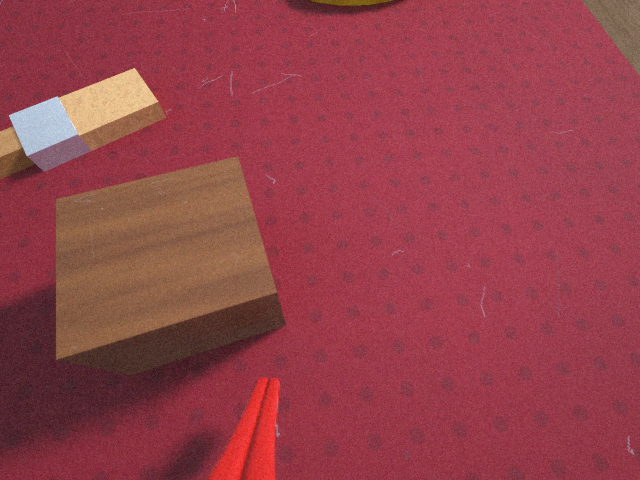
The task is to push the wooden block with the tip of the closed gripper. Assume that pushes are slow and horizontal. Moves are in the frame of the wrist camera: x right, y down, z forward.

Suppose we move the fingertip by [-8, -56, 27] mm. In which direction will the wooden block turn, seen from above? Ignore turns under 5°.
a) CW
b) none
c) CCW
c
